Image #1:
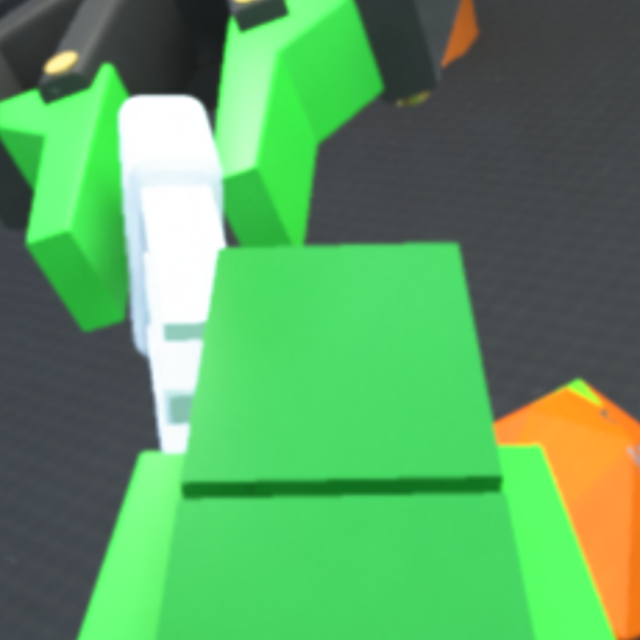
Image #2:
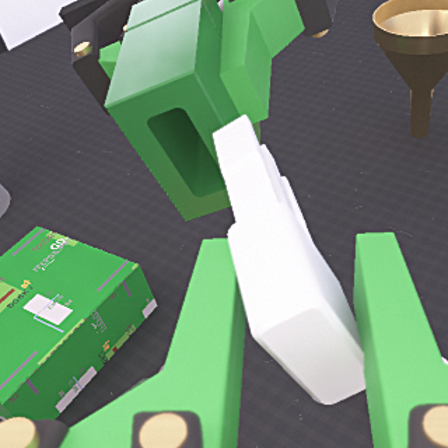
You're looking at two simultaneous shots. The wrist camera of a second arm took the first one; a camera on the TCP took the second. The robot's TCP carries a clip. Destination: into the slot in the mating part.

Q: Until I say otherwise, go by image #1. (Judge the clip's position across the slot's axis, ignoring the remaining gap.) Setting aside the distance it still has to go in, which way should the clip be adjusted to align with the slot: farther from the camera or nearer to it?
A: Nearer

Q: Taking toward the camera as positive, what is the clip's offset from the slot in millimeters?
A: -4 mm

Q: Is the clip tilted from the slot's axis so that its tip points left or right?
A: Right

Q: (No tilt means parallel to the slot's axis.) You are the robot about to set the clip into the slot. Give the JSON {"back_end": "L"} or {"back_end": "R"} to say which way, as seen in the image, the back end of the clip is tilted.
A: {"back_end": "L"}

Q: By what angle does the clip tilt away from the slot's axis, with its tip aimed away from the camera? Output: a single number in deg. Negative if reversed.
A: -2

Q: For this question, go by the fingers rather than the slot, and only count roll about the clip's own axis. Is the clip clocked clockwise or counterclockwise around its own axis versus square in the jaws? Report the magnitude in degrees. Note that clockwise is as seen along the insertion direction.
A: 24° counterclockwise

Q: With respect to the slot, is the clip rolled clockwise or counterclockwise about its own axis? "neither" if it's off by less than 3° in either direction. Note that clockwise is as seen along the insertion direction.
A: Counterclockwise

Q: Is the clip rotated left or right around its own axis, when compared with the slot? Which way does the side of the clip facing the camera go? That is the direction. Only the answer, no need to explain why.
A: Right

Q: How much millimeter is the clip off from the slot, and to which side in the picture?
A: 12 mm to the left

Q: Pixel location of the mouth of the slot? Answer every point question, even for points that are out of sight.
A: [340, 411]

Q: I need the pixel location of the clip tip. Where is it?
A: [204, 408]

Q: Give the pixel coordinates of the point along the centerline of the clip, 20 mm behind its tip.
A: [185, 305]

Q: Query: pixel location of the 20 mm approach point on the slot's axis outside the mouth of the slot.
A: [338, 298]

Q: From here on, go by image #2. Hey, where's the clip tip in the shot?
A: [252, 159]

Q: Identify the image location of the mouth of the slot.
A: [189, 155]

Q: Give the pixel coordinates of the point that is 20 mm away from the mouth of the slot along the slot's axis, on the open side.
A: [183, 222]

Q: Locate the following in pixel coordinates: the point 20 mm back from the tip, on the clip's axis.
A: [274, 223]

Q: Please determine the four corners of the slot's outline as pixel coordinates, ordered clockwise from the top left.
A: [143, 120], [182, 105], [230, 187], [196, 199]

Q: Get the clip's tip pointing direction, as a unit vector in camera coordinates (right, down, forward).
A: [-0.22, -0.69, 0.69]

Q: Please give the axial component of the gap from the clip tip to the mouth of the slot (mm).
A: 5

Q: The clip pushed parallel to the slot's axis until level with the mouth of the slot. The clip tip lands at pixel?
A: [252, 144]

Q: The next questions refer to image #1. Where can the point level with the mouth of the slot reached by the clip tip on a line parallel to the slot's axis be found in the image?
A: [199, 439]

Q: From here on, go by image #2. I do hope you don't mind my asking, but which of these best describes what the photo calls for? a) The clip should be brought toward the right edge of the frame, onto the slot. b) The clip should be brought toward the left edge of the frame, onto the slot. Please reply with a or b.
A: b

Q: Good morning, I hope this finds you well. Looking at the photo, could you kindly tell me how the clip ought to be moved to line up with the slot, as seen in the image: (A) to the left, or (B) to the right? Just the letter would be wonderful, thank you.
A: A
